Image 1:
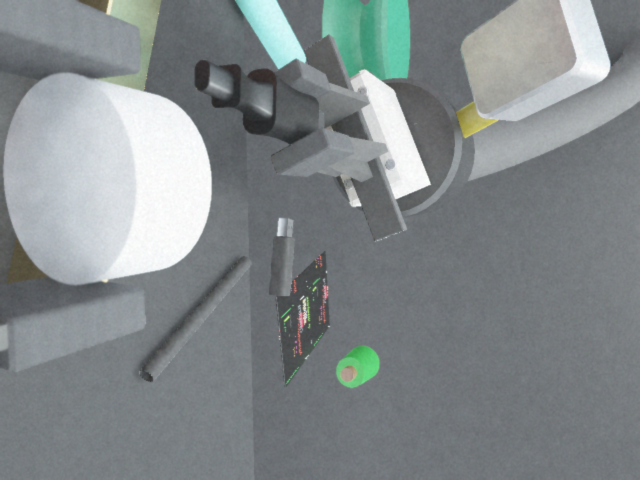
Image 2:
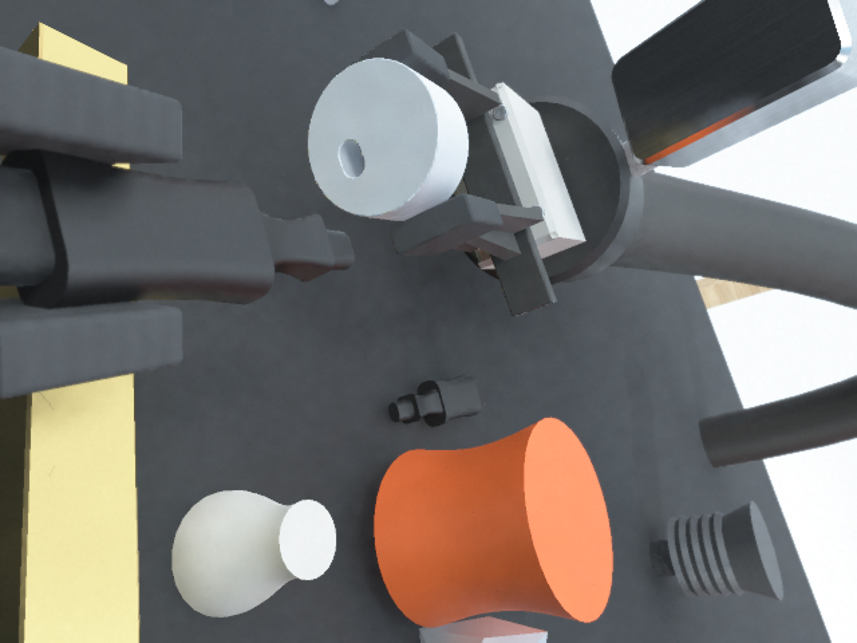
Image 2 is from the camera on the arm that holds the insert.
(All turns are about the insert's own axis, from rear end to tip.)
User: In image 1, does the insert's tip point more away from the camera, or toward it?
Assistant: toward
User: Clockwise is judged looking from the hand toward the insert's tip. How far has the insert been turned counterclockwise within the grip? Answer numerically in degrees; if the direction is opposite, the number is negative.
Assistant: 24
